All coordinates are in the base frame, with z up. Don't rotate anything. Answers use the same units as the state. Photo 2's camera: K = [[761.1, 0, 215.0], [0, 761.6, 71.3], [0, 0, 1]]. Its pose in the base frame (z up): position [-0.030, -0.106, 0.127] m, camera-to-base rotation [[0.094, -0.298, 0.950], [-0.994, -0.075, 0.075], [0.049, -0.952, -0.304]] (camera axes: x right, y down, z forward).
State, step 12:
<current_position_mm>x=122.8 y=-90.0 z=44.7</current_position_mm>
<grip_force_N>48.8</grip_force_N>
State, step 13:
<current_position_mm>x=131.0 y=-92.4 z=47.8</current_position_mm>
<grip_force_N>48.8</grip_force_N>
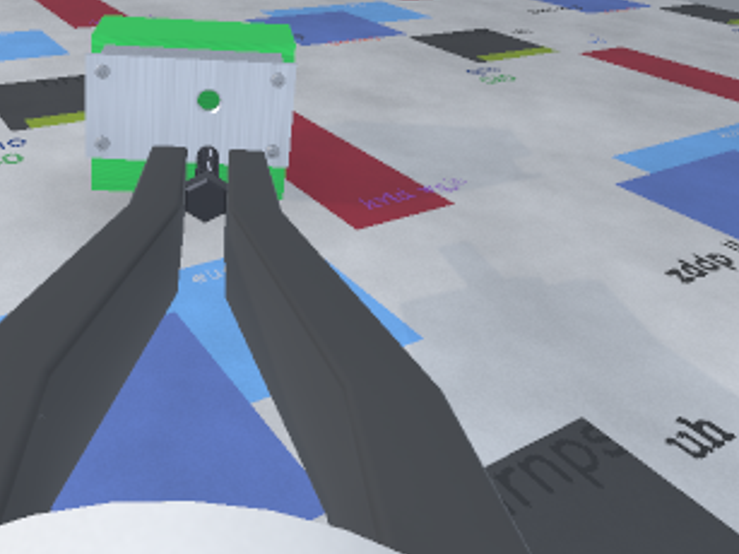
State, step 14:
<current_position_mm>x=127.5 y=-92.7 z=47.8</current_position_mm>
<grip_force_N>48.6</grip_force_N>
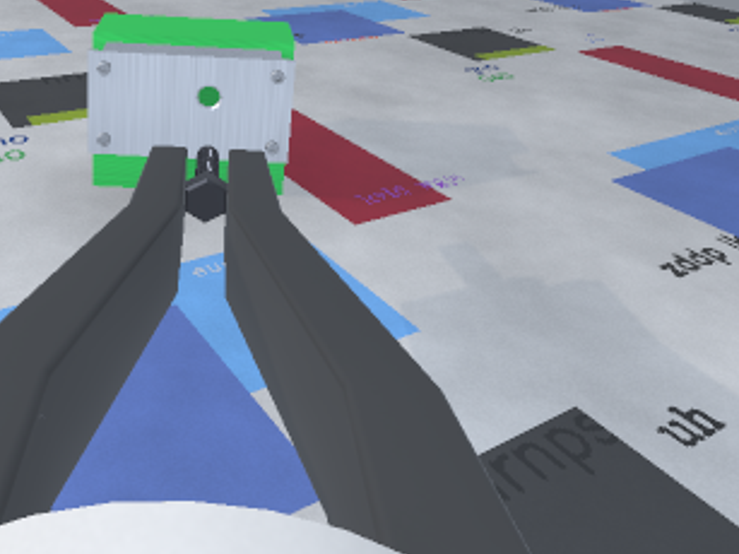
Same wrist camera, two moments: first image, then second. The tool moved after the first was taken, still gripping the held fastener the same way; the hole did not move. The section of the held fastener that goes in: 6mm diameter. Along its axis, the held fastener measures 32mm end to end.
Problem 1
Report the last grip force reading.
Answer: 48.6 N
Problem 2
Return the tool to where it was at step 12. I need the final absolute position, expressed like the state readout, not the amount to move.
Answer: x=122.8 y=-90.0 z=44.7
